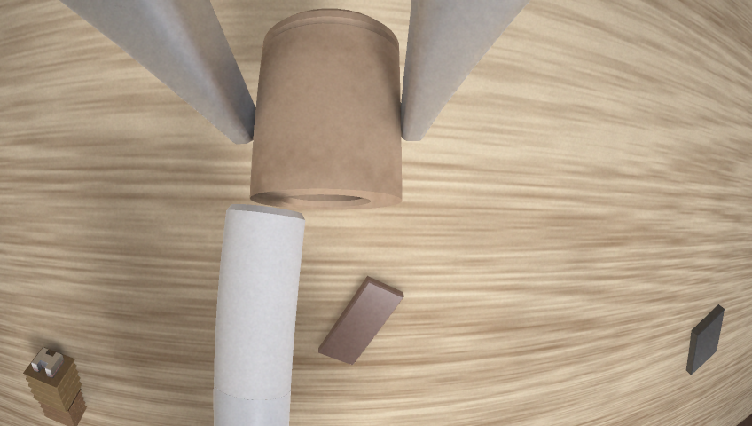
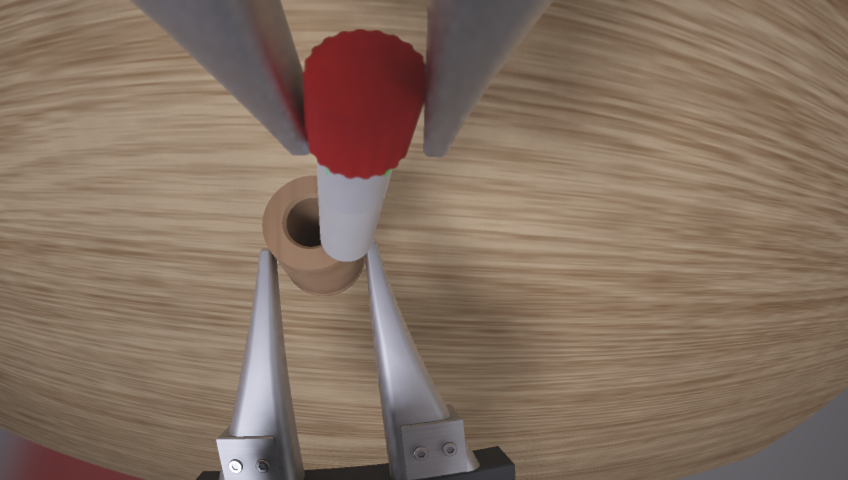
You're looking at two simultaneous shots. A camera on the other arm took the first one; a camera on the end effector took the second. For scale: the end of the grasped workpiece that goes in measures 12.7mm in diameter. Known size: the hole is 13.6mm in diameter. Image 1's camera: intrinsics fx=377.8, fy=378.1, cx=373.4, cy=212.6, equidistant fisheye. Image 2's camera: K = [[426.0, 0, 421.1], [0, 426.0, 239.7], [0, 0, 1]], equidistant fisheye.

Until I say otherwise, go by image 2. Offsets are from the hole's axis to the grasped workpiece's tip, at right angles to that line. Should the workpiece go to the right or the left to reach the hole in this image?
The left
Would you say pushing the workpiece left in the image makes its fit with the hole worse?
No
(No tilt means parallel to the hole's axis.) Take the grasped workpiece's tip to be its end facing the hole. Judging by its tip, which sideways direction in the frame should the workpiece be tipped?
Right
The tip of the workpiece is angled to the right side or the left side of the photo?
It is angled to the left side.
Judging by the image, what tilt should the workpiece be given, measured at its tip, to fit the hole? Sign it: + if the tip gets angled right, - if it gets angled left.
5.5°
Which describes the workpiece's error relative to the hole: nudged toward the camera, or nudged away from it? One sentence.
It's nudged toward the camera.
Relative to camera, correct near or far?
Far
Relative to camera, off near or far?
Near
